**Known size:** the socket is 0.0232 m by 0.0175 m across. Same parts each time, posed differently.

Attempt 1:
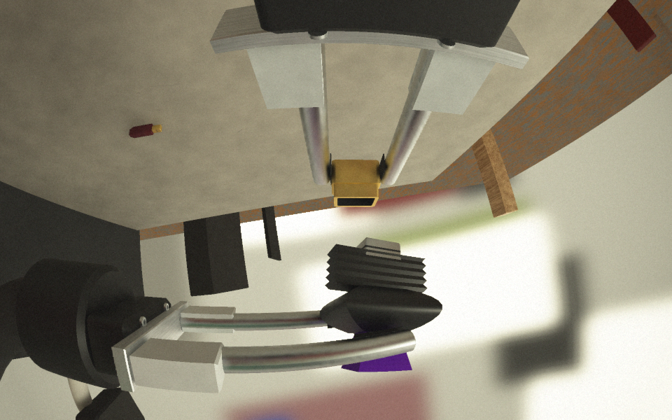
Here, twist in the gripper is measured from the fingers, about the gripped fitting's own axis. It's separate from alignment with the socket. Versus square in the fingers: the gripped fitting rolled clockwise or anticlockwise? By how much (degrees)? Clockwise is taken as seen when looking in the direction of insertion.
2° anticlockwise
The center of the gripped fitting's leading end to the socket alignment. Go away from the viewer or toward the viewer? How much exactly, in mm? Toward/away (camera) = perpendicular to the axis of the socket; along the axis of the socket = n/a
4.9 mm away
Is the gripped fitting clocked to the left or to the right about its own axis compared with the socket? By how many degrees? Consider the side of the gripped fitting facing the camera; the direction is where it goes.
17° right
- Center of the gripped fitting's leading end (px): (377, 245)
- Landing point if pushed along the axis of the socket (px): (375, 199)

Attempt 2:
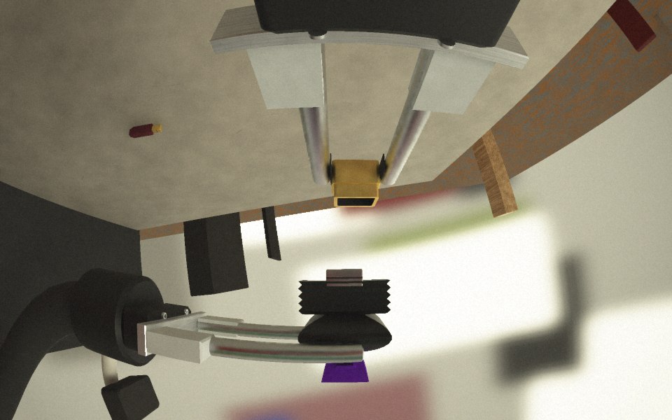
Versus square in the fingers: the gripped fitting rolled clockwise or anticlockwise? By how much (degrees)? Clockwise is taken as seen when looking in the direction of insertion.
9° anticlockwise
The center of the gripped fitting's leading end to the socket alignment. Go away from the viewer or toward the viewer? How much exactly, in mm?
7.3 mm toward
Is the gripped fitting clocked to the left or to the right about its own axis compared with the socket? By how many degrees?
2° left
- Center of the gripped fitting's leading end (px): (344, 268)
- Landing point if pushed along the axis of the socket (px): (343, 205)

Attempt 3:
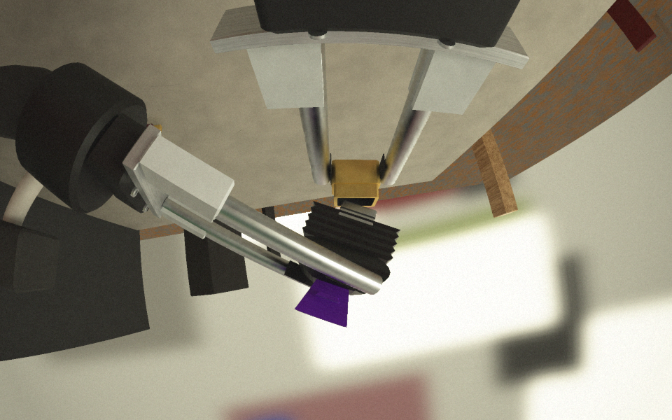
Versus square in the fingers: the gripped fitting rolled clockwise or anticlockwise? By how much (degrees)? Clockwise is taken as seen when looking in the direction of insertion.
31° anticlockwise
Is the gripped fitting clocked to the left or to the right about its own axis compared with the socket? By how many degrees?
1° right
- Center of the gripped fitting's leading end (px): (358, 210)
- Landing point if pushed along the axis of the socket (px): (358, 203)

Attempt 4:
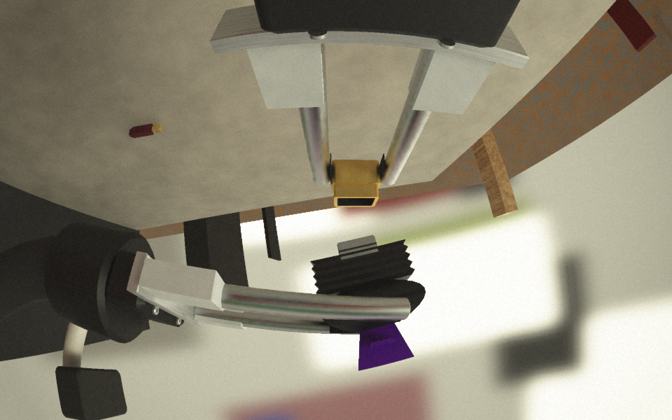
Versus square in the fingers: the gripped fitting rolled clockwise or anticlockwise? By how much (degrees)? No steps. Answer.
17° anticlockwise
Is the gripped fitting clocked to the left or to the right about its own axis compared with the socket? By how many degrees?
3° left
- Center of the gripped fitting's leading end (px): (355, 243)
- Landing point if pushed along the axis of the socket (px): (355, 200)

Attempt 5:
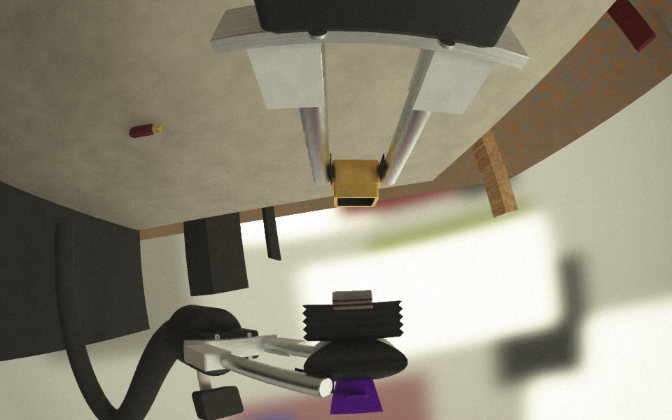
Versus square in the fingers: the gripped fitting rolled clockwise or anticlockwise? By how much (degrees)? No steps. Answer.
32° clockwise
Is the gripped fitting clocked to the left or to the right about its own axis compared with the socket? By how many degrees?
1° left
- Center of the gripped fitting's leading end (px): (351, 291)
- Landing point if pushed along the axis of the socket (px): (350, 200)

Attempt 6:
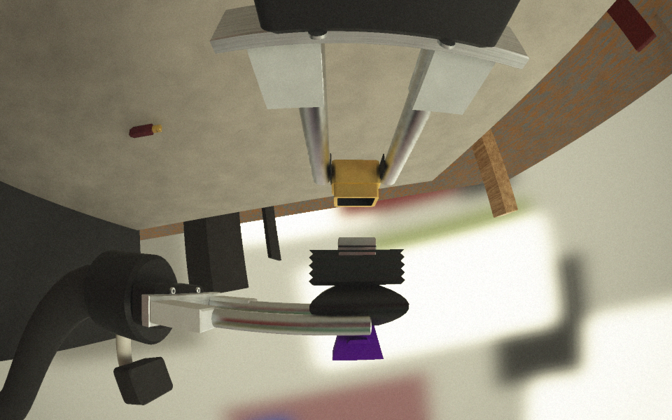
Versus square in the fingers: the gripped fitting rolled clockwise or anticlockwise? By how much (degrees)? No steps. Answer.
0°
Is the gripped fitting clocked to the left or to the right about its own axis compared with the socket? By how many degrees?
0°
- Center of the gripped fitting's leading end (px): (356, 239)
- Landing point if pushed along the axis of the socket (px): (355, 202)

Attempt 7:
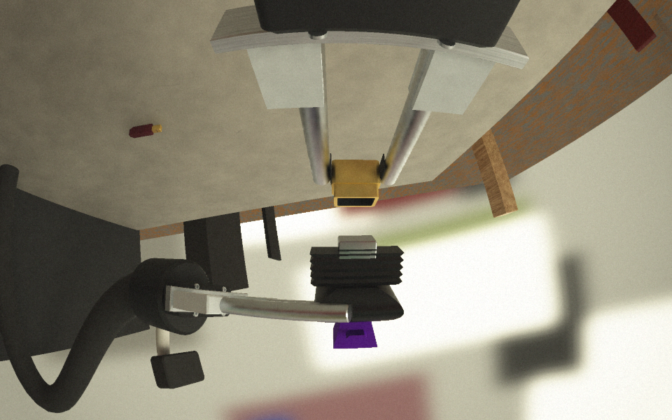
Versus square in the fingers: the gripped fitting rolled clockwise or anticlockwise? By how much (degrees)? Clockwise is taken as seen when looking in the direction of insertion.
18° clockwise
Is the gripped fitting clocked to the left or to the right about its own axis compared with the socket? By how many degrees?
1° right
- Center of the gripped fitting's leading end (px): (356, 238)
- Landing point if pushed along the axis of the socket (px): (355, 200)

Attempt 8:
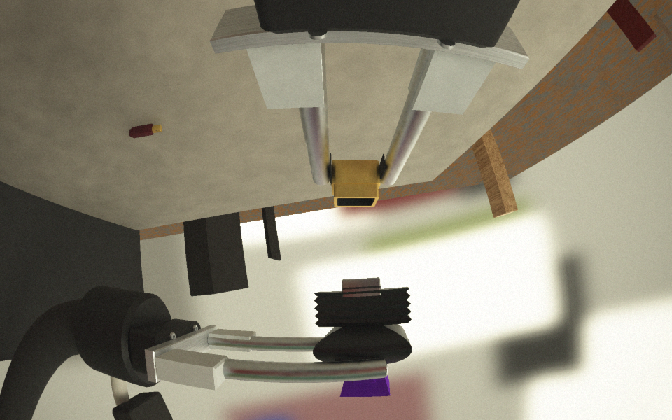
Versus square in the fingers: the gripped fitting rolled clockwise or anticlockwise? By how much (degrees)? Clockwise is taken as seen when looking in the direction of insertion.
15° anticlockwise
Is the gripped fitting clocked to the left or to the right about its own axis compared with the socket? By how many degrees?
10° left
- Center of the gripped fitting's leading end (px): (361, 278)
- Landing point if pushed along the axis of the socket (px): (360, 202)
